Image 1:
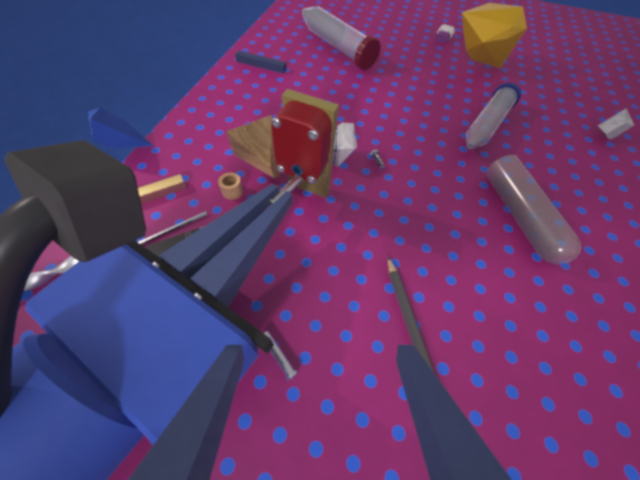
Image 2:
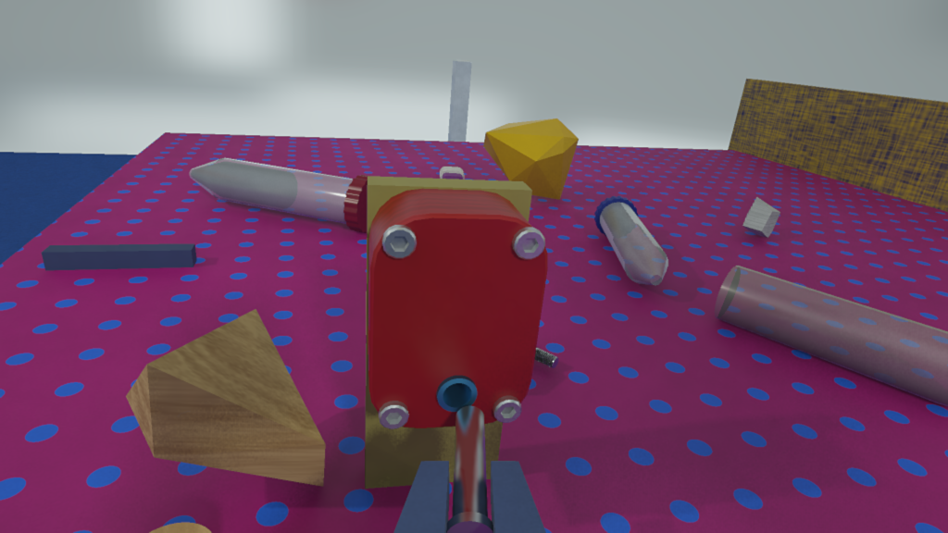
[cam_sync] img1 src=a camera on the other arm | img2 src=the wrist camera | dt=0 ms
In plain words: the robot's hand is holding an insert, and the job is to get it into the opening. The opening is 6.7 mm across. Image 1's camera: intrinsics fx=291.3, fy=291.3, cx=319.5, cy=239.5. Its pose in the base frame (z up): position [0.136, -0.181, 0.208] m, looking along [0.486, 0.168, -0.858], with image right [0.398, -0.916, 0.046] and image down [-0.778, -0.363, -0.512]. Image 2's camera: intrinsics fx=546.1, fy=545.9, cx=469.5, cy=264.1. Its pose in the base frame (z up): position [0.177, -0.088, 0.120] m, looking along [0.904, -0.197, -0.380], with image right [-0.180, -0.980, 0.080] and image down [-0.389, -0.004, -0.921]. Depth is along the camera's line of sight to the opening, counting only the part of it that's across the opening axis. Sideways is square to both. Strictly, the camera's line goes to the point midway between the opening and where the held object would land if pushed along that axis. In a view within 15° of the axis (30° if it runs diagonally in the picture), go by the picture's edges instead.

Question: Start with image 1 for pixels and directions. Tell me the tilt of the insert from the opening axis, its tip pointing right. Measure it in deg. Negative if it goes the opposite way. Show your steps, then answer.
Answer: Tip at (299, 177)
10 mm back along its center line: (291, 185)
If it were straight, that would be at (293, 186)
The difference has a component of 2.4 px left
At about 1.36 px/mm, that's 2.4 / 1.36 = 1.8 mm
Its rear end leans asin(1.8 / 10) = 10° that way, so its tip points right
Answer: 10

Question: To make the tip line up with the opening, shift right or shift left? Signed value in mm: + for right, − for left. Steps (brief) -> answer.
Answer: Tip at (299, 177), opening at (296, 170)
Gap along the axis ≈ 2.1 mm
Pushed straight in, it lands at (300, 175)
Its miss has a component of 6.0 px right
Scale that way ≈ 1.34 px/mm
Offset = 6.0 / 1.34 = 4.5 mm
Answer: -4.5

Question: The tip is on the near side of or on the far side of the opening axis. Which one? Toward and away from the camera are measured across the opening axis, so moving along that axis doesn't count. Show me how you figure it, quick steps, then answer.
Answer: Image 1: tip at (299, 177), opening at (296, 170)
Image 2: tip at (469, 417), opening at (457, 395)
Let g be the gap along the axis, d the offset away from image 1's camera, and s the offset to the right in image 1
s ≈ 4.5 mm
In image 1 it looks 3.6 mm out along the axis: 0.78 g + 0.62 d - 0.01 s = 3.6
In image 2 it looks 1.5 mm across the axis (right is positive): -0.63 d + 0.77 s = 1.5
Solving: g = 2.2 mm, d = 3.1 mm
Answer: Far side
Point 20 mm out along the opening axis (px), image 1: (284, 188)
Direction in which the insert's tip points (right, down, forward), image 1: [0.56, -0.69, 0.46]
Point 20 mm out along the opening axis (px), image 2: (473, 458)
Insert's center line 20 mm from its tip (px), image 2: (469, 482)
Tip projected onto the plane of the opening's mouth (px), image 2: (468, 411)

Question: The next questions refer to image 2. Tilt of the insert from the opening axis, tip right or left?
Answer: Right
